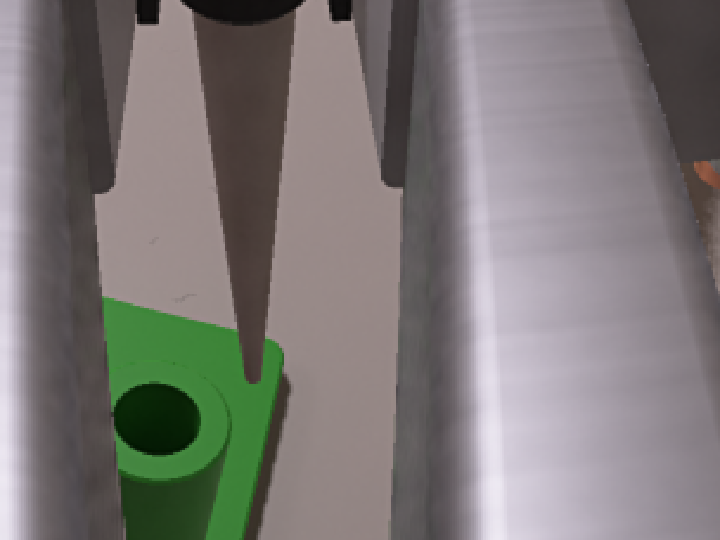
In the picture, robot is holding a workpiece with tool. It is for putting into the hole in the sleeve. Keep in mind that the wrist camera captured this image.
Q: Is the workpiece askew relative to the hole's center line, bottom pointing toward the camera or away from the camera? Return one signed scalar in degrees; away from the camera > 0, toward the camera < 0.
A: -4

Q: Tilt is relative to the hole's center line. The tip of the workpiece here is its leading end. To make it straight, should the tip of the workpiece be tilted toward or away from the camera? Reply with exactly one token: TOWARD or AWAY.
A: AWAY

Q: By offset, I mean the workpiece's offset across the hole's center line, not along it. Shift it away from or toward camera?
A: Toward

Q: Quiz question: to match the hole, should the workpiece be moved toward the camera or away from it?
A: Toward it

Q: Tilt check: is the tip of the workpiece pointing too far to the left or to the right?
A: right

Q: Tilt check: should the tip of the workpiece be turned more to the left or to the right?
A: left
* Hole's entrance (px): [156, 418]
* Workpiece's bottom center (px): [253, 377]
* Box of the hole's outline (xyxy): [112, 382, 201, 455]
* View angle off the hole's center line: 29°
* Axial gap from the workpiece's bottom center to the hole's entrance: 9.3 mm
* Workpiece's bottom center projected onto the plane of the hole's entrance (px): [241, 422]
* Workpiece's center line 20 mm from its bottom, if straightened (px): [282, 257]
